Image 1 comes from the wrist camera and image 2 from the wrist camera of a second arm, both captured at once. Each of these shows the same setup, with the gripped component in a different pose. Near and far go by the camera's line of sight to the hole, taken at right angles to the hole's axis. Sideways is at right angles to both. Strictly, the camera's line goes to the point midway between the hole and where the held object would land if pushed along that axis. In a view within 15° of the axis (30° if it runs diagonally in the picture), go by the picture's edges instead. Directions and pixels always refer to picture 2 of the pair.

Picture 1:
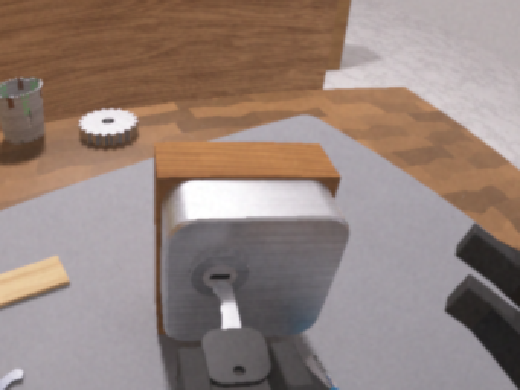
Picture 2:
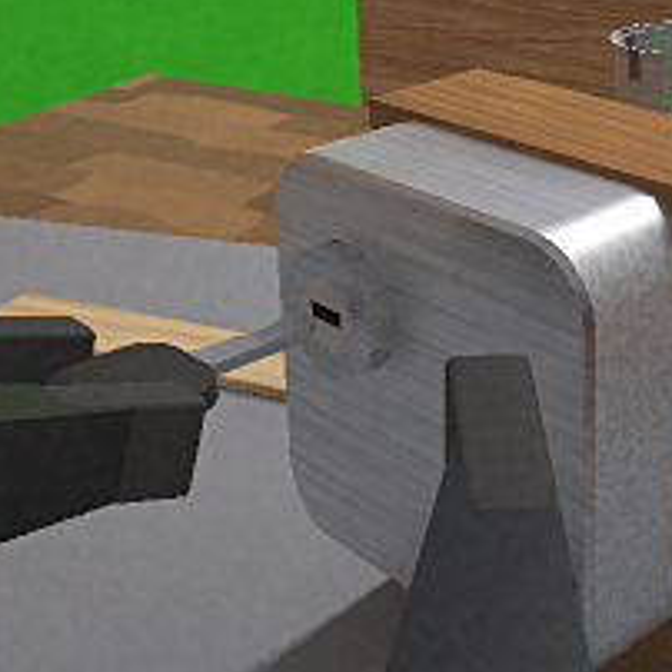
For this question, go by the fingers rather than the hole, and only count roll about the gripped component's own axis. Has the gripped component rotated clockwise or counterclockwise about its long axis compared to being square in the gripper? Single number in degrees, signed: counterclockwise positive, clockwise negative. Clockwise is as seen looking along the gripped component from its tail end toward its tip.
0
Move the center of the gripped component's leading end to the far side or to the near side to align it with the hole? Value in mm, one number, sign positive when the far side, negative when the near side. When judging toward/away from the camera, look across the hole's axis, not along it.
0.0
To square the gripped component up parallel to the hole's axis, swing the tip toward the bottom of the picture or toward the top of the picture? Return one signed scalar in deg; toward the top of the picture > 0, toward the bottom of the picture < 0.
0
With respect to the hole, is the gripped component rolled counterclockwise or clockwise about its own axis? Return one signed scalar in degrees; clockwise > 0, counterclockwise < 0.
0

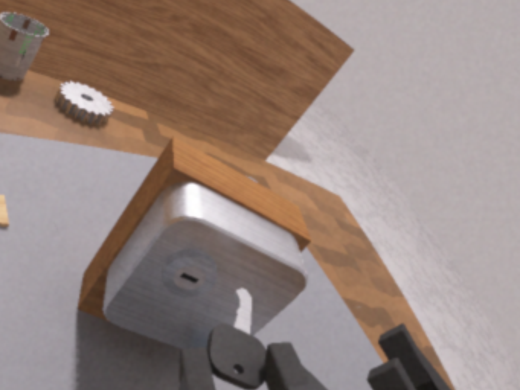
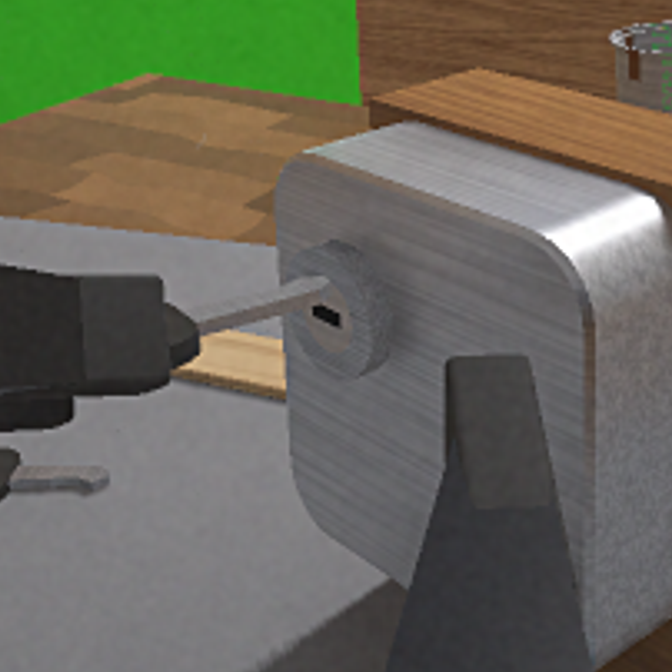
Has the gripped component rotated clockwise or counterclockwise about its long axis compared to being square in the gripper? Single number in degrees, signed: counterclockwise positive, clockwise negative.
-25
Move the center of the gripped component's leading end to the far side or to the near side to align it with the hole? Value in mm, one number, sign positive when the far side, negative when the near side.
+20.0
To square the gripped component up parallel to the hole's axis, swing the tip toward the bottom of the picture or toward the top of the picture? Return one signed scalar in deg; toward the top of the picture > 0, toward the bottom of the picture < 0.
+5
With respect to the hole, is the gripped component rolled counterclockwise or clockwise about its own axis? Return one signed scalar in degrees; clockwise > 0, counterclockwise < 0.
-5

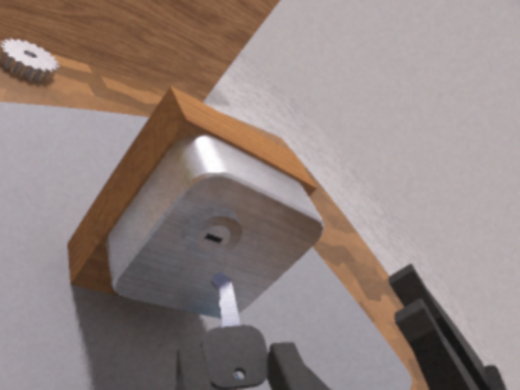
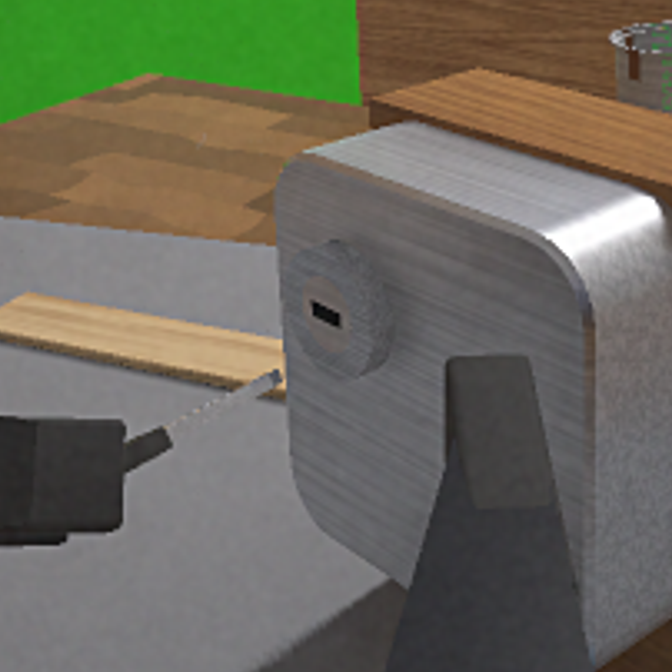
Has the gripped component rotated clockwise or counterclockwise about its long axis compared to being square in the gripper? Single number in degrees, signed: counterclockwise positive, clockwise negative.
-1
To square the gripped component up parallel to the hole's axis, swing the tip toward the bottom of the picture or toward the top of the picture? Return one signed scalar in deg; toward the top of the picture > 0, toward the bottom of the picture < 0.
-5
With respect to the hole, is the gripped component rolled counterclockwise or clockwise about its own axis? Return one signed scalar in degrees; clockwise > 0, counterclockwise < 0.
-32

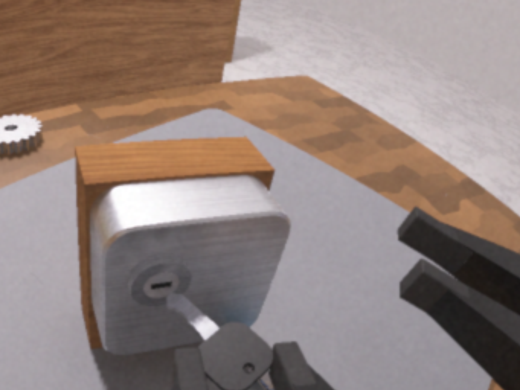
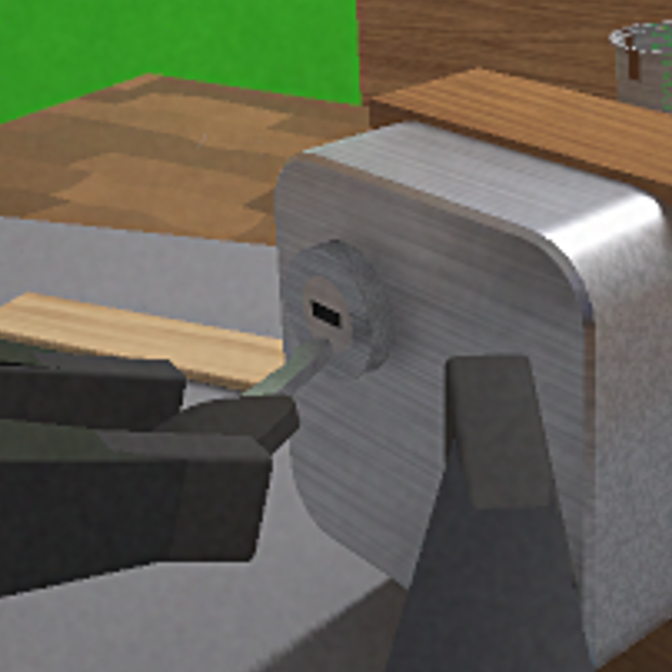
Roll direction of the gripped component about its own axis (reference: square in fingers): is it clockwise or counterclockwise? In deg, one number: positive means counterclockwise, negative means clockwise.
+9
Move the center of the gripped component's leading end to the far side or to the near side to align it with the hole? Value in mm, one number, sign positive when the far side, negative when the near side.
+0.3
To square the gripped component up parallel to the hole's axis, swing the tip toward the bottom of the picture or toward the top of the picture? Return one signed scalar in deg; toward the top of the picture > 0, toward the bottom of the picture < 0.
-11
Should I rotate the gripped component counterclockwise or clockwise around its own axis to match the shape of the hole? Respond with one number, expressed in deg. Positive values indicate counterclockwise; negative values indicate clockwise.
-15
